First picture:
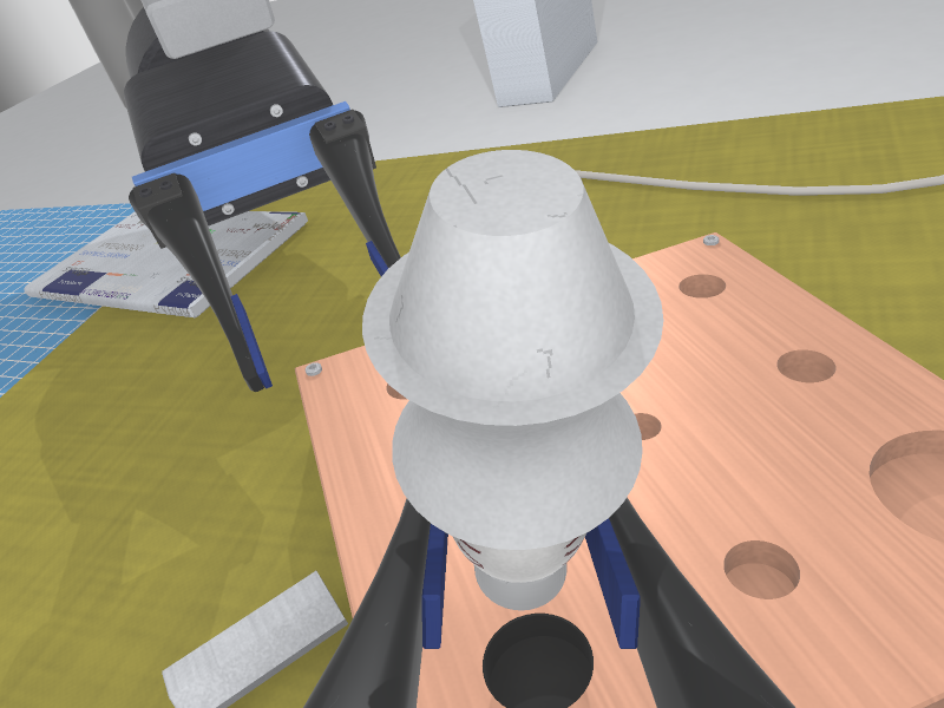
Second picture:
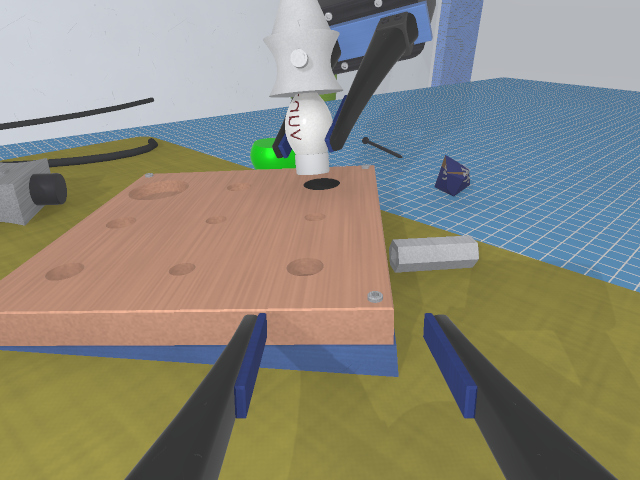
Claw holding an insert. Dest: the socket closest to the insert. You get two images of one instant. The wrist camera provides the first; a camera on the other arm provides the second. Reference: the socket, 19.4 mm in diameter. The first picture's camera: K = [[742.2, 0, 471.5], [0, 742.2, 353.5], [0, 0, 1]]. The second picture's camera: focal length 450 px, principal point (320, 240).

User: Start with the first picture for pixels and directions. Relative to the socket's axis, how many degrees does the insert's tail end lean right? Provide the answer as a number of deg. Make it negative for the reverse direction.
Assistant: 4

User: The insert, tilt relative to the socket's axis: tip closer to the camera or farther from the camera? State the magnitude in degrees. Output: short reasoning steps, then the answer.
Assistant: If it were straight, the insert would be seen about 39° from end-on
It's seen about 28° from end-on
Its tail end leans 39 - 28 = 11° closer to the camera, so its tip points farther from the camera
Answer: Farther, 11°

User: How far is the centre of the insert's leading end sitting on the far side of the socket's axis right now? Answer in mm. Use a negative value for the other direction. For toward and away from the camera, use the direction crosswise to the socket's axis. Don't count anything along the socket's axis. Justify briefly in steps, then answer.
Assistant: The first picture: tip at (520, 568), socket at (537, 661)
The second picture: tip at (313, 173), socket at (321, 183)
Let g be the gap along the axis, d the offset away from the first picture's camera, and s the offset to the right in the first picture
s ≈ 0.3 mm
In the first picture it looks 16.1 mm out along the axis: 0.53 g + 0.85 d = 16.1
In the second picture it looks 5.8 mm out along the axis: 0.95 g - 0.31 d + 0.09 s = 5.8
Solving: g = 10.2 mm, d = 12.6 mm
Answer: 12.6
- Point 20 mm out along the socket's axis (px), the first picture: (523, 592)
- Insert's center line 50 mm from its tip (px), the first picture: (513, 388)
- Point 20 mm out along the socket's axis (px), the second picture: (319, 147)
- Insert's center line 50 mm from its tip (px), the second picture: (304, 69)
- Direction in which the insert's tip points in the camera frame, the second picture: [0.08, 0.97, 0.25]
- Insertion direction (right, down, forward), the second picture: [0.06, 0.90, 0.43]
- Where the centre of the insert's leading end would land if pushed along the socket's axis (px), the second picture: (314, 191)
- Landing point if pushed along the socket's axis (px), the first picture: (527, 602)
